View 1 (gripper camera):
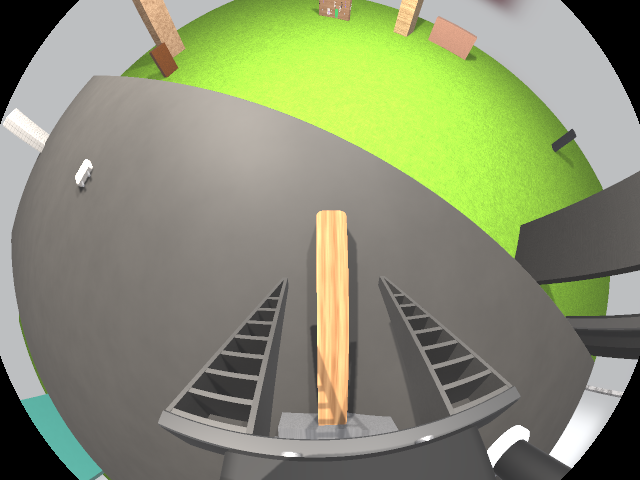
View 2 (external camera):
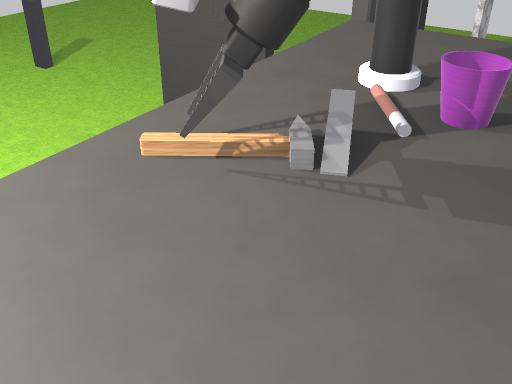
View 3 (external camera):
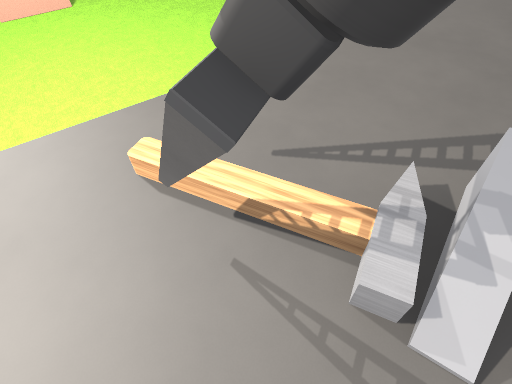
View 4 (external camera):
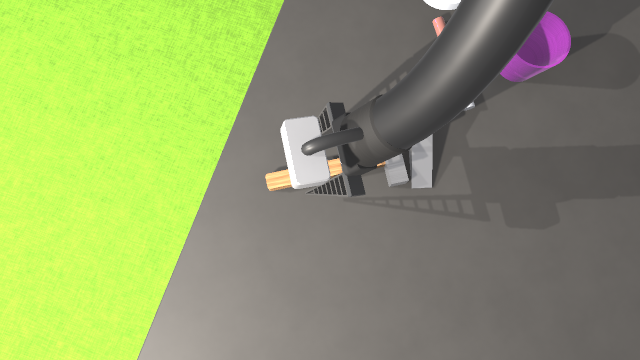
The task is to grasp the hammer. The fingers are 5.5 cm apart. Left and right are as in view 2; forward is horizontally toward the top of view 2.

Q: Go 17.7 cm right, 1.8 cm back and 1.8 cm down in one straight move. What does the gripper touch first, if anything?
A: The hammer
